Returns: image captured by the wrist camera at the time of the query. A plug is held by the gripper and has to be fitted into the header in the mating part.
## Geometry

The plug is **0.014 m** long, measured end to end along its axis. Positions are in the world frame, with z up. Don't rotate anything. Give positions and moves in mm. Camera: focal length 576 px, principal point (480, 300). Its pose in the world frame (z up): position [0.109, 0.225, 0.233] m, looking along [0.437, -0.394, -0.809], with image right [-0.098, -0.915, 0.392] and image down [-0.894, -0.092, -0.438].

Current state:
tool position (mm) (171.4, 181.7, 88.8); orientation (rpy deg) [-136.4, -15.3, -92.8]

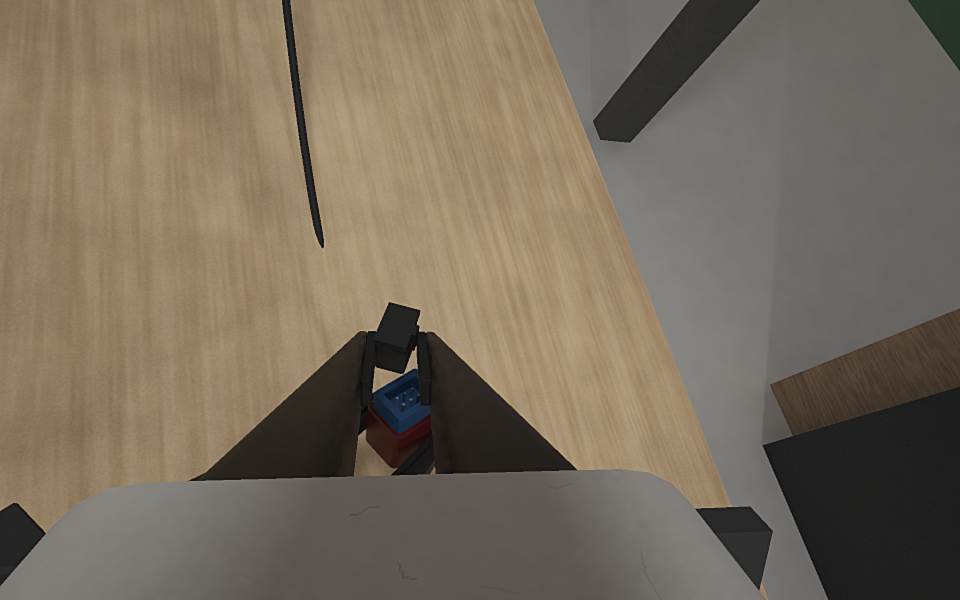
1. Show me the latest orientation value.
[-136.4, -15.3, -92.8]
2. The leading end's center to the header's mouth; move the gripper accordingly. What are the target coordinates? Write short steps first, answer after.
Now at (171.4, 181.7, 88.8)
Move by (-7.1, -7.4, -12.9)
x: 171.4 - 7.1 = 164.3
y: 181.7 - 7.4 = 174.3
z: 88.8 - 12.9 = 75.9
Answer: (164.3, 174.3, 75.9)
